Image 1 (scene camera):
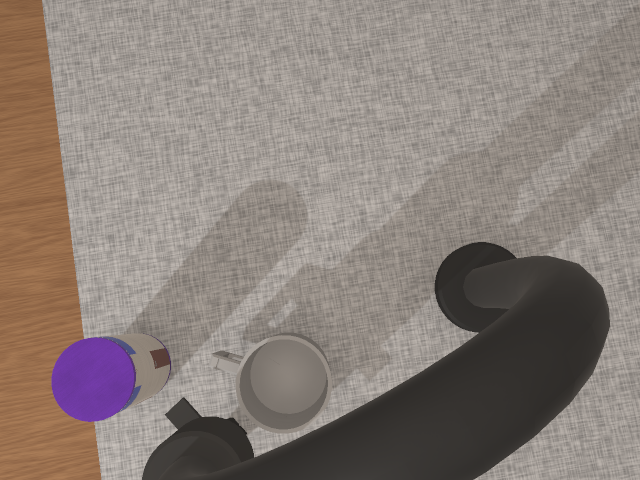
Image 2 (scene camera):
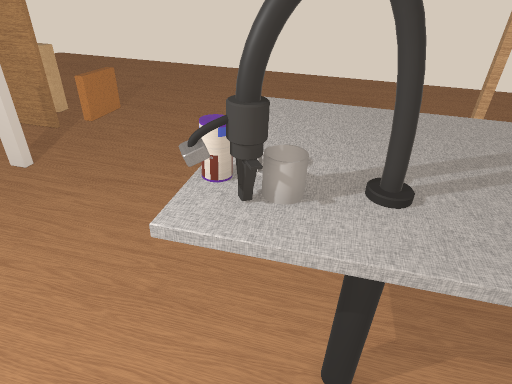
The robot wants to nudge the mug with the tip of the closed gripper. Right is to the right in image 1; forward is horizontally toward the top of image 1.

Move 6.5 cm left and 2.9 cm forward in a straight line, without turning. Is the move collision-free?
No
